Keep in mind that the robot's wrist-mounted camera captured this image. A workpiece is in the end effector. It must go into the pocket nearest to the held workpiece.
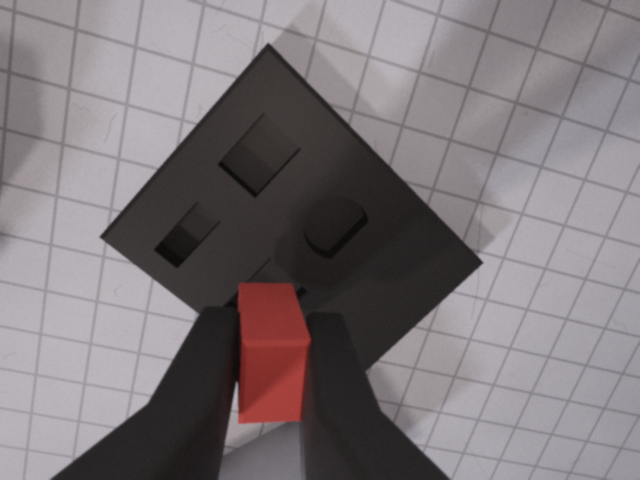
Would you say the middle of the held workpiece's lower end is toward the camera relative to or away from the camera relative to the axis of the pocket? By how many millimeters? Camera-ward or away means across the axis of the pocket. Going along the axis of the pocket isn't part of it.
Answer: 0 mm
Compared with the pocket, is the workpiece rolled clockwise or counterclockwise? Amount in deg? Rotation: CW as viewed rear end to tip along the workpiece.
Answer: Counterclockwise, 39°
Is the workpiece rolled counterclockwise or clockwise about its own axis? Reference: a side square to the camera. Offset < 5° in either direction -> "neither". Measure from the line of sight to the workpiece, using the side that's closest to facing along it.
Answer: Clockwise
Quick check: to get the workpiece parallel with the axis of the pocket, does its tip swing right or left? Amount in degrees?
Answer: Right, 7°
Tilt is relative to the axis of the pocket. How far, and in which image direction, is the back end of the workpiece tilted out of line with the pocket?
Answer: 7° to the right
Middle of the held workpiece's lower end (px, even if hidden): (263, 315)
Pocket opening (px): (265, 300)
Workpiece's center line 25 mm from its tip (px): (273, 378)
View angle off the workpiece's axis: 27°
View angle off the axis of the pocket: 25°
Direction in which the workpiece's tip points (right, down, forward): [-0.19, -0.29, 0.94]
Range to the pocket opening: 11.2 cm
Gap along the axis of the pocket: 9 mm
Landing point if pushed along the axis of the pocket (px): (265, 300)
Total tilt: 7°
